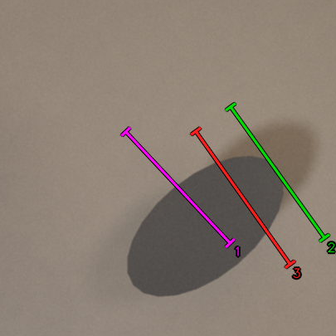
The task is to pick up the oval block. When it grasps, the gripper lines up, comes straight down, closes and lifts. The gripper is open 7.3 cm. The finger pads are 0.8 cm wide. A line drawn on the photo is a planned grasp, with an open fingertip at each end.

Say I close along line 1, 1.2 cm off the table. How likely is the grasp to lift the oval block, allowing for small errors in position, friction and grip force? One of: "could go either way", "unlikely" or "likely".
unlikely
